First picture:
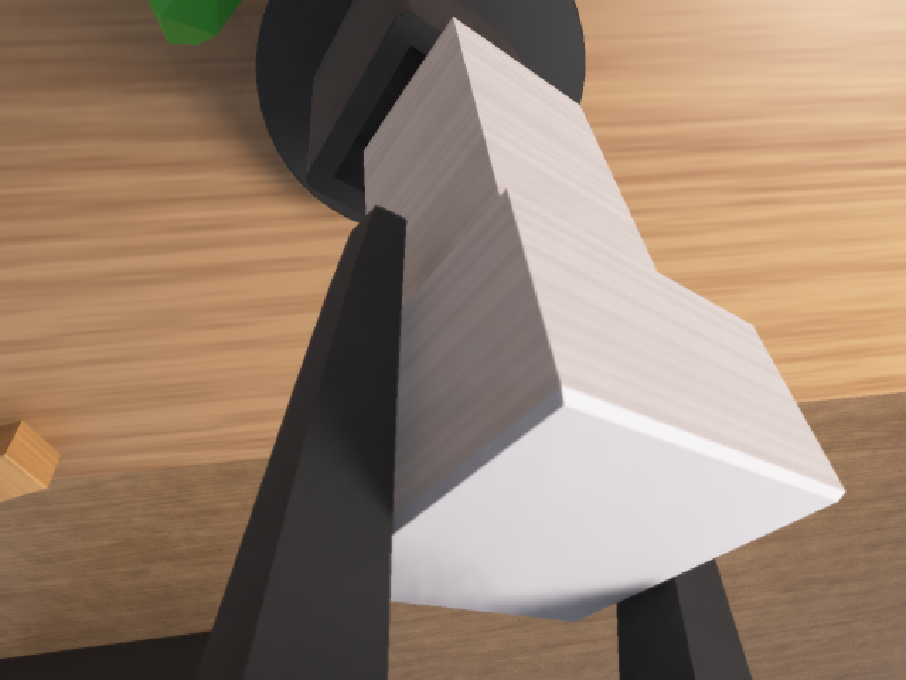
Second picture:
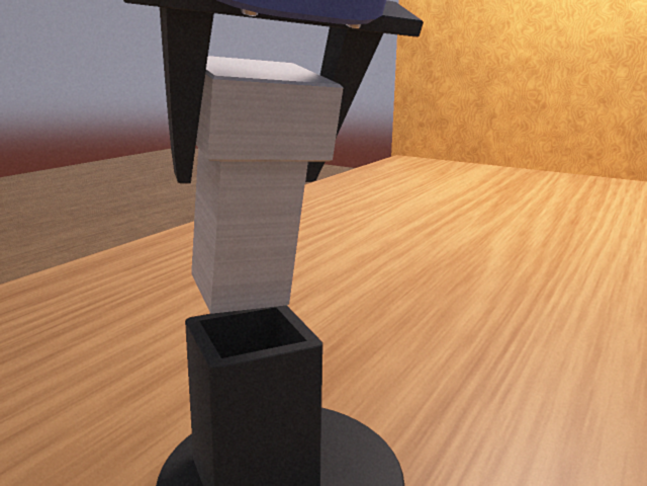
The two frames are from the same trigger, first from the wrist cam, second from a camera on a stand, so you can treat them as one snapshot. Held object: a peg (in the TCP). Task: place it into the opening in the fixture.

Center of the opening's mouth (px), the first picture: x=434, y=152
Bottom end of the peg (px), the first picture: x=470, y=128
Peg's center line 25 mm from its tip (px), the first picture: x=488, y=201
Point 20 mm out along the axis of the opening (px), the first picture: x=445, y=192
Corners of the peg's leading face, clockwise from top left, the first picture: x=452, y=16, x=580, y=105, x=484, y=213, x=363, y=151
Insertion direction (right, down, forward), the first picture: [-0.14, -0.65, 0.75]
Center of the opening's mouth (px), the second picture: x=251, y=330
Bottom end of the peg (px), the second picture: x=239, y=288
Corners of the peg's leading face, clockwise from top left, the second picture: x=191, y=273, x=263, y=268, x=289, y=304, x=210, y=313
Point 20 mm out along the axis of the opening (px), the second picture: x=250, y=285
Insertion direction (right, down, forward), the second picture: [-0.01, 0.96, 0.29]
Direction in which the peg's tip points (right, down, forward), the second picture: [-0.14, 0.92, 0.38]
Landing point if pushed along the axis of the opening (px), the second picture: x=239, y=318
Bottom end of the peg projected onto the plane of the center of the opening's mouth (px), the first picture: x=461, y=104
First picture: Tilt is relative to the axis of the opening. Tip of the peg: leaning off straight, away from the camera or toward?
Toward
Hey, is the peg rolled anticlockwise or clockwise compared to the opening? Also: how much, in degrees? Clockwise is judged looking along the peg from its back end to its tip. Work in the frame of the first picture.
0.0°
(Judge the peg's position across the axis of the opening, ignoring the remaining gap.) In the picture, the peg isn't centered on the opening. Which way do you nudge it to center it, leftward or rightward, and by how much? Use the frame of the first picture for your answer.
Leftward, 9.5 mm
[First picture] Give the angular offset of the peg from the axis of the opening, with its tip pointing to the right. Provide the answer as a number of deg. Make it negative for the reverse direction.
4.1
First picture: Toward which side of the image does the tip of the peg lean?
Right
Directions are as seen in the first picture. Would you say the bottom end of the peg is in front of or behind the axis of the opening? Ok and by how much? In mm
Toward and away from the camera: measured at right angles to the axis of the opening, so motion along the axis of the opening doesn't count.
8.6 mm in front
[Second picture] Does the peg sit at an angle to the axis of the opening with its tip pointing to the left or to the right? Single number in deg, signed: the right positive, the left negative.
-6.1
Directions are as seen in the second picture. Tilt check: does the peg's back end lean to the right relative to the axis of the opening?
Yes
